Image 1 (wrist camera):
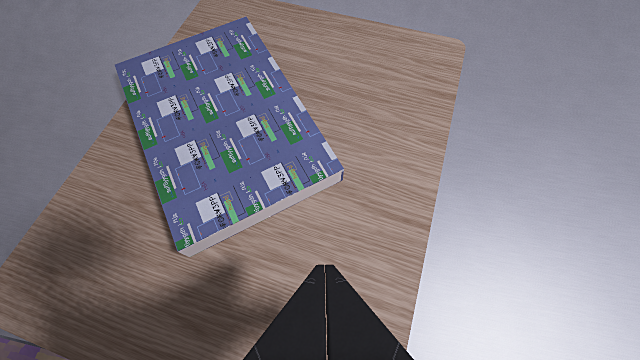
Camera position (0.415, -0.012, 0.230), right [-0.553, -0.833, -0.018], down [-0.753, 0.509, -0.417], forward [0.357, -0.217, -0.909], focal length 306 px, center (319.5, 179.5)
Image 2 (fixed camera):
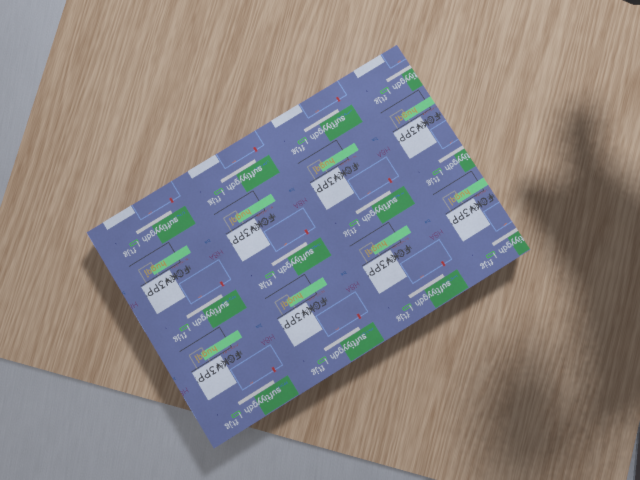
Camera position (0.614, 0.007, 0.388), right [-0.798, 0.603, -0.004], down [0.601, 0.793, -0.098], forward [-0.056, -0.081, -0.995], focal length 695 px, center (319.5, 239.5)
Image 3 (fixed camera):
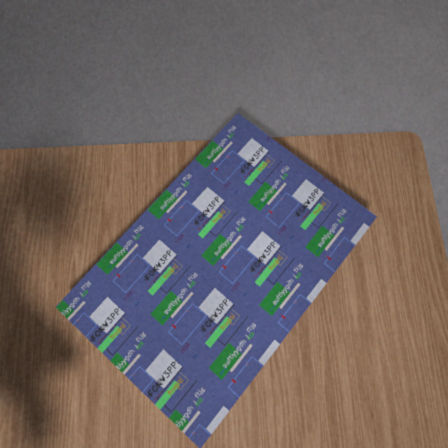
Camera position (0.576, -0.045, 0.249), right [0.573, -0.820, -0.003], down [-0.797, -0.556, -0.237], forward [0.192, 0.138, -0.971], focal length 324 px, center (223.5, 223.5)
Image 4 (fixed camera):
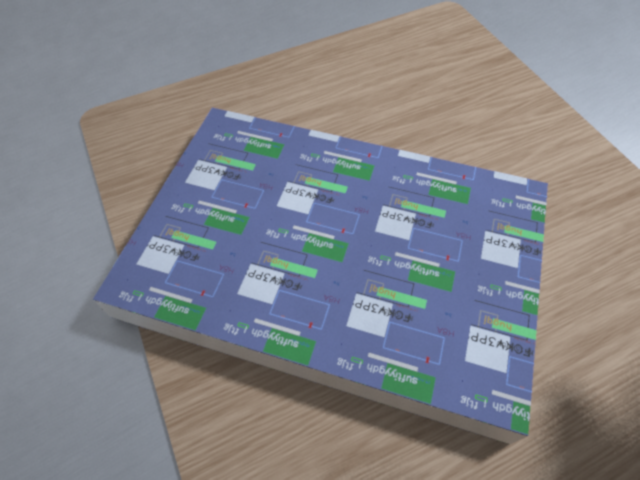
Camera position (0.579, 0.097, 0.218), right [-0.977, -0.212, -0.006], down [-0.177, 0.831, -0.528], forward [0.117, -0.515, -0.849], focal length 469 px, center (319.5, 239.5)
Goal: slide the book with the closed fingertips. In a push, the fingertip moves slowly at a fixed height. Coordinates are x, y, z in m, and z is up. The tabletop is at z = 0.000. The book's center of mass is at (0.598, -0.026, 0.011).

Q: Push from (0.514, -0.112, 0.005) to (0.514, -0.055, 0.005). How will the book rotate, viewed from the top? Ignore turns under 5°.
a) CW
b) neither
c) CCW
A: a
